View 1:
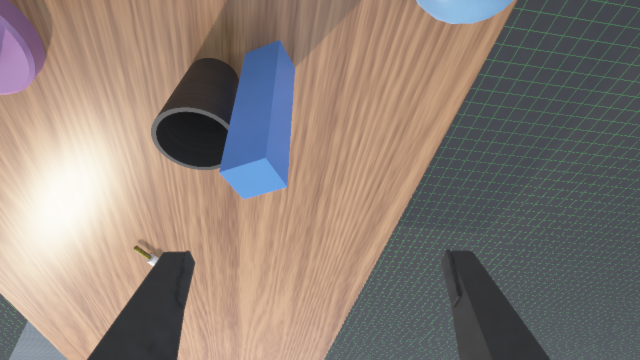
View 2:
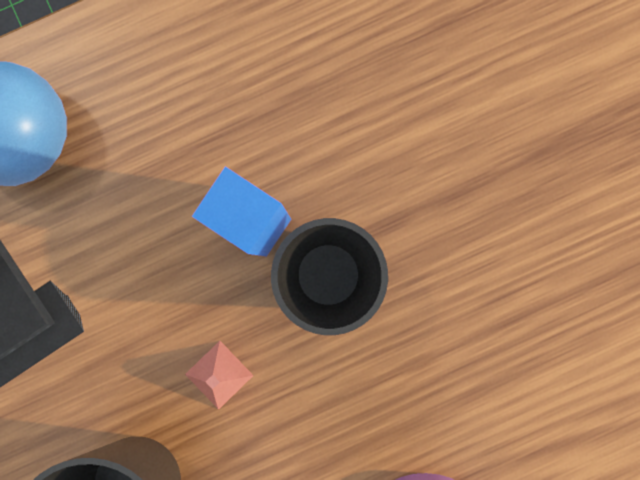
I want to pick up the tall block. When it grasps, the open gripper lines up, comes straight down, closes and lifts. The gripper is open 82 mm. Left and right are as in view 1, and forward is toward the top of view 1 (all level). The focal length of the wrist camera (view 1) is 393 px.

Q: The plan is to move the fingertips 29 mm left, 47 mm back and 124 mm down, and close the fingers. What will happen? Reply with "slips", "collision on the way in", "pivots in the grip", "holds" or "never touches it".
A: holds

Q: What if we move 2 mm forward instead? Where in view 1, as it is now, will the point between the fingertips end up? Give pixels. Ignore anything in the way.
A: [318, 252]

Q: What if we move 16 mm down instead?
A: [318, 215]

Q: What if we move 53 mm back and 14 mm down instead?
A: [318, 289]

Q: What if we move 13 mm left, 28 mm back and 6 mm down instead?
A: [285, 279]

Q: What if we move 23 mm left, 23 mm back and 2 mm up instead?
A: [256, 292]

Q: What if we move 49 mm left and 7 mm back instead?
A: [173, 267]

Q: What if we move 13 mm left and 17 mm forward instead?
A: [272, 227]

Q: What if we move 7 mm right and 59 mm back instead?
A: [334, 324]
